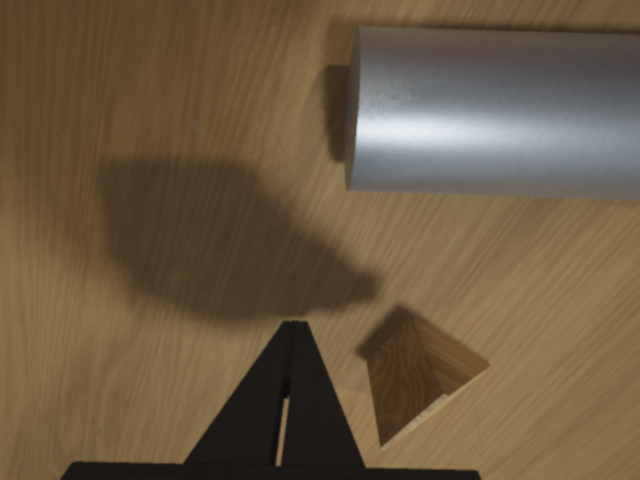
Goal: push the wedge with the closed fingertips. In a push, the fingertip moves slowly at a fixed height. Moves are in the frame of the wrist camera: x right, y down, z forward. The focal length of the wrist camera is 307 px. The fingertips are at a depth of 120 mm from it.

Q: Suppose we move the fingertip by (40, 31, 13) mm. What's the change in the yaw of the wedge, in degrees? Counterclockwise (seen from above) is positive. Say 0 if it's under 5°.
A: 42

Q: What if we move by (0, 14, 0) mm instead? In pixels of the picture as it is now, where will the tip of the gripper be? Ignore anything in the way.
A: (295, 364)

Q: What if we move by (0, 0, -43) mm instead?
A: (282, 379)
